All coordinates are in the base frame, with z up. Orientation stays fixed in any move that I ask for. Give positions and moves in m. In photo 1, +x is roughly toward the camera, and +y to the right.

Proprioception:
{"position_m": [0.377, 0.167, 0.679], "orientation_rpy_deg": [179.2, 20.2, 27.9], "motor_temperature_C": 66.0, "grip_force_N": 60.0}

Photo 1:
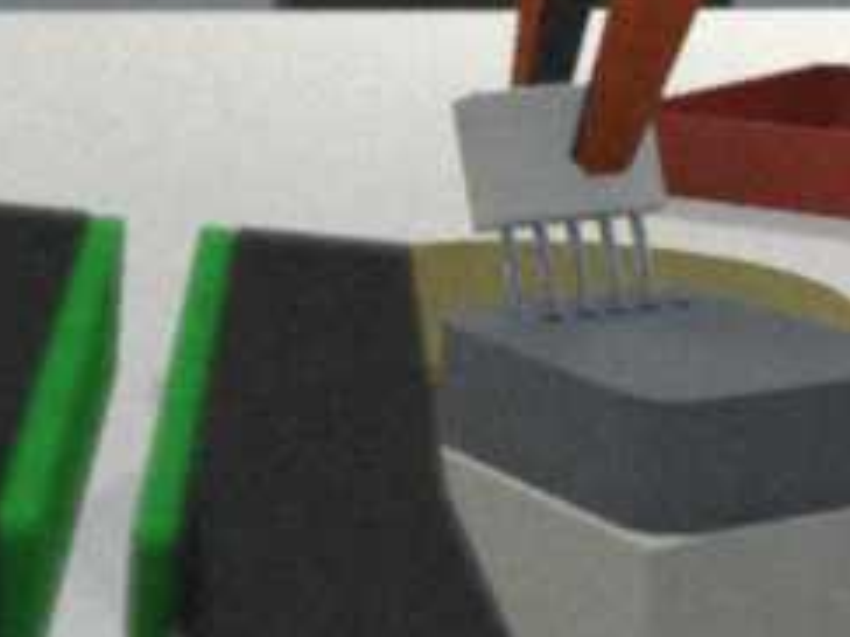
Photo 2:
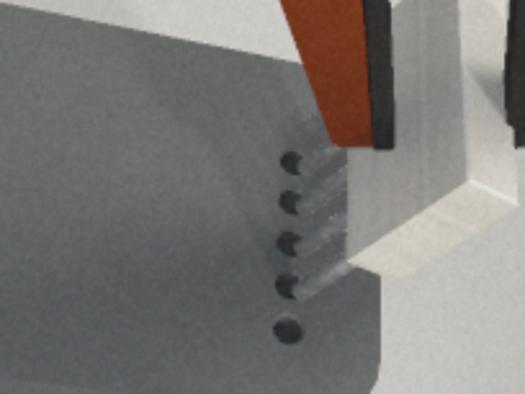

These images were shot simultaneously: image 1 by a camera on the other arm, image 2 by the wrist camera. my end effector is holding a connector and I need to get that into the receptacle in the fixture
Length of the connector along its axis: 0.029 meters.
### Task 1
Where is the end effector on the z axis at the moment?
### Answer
0.679
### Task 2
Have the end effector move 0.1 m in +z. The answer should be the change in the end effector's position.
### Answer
[0.000, 0.000, 0.100]
